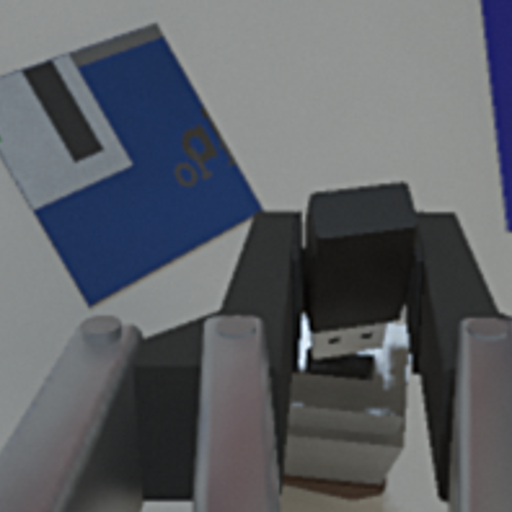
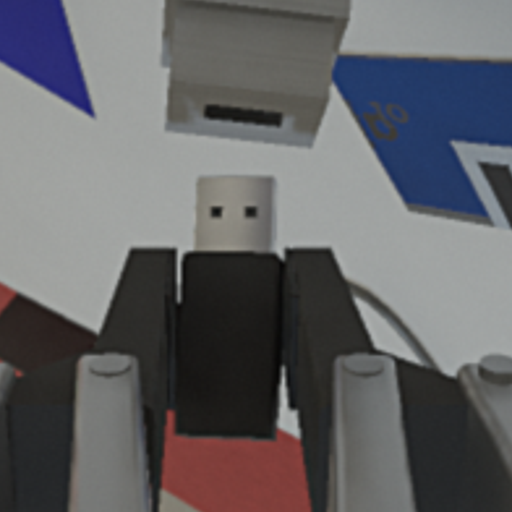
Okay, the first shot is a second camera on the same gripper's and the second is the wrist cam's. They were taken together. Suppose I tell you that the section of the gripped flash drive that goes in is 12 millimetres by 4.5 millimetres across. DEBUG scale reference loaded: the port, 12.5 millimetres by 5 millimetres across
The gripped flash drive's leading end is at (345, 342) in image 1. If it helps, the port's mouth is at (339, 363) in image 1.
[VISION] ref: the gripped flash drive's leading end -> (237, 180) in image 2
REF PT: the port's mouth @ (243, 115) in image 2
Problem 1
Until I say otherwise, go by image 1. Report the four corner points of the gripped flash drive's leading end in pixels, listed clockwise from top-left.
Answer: (308, 335), (378, 325), (383, 349), (312, 359)
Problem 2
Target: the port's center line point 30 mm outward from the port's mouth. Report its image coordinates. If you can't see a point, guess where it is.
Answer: (358, 302)
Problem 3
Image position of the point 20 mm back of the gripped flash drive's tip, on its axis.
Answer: (354, 281)
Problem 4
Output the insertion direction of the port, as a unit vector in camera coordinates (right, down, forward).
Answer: [-0.09, 0.42, 0.90]
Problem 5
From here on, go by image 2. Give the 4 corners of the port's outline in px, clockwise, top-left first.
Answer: (205, 103), (285, 112), (281, 127), (202, 118)
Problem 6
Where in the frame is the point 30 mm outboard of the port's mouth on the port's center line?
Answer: (227, 297)
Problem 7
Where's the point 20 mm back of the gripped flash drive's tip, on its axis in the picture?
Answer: (231, 309)
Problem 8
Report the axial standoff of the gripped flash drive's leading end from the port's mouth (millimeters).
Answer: 11
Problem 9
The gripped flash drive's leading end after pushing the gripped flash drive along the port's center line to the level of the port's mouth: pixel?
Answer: (243, 116)
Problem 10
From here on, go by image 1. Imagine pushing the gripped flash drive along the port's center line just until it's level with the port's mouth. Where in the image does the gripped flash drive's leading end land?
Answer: (339, 362)
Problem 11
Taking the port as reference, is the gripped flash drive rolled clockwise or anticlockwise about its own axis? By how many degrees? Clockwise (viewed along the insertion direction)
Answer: 15° anticlockwise
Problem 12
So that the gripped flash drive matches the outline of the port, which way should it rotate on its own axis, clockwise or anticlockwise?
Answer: clockwise
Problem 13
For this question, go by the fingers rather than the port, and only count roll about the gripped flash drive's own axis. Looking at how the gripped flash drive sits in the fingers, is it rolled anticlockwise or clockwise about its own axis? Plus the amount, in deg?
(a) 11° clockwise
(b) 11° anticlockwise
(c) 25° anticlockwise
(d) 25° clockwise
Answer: b
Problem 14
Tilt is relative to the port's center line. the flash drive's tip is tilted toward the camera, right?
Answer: yes
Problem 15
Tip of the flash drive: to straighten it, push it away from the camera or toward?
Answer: Away
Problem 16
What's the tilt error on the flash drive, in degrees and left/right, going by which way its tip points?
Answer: 4° right
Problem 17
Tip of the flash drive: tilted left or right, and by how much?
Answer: Right by 4°
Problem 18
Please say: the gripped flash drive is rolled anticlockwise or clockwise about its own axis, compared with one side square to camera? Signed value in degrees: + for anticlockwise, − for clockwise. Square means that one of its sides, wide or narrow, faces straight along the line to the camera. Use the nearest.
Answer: 18
